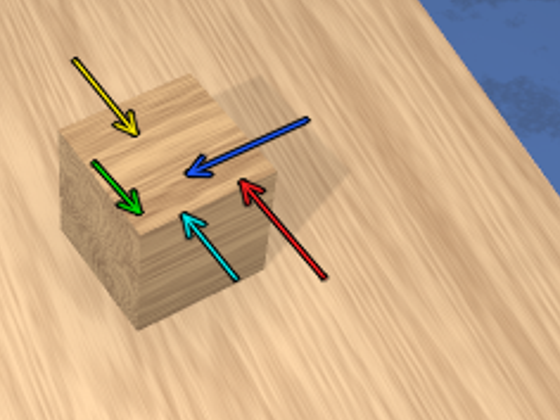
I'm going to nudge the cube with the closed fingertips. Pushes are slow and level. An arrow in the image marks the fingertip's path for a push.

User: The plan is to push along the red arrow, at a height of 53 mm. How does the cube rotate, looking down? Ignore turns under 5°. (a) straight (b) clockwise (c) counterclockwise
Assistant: c
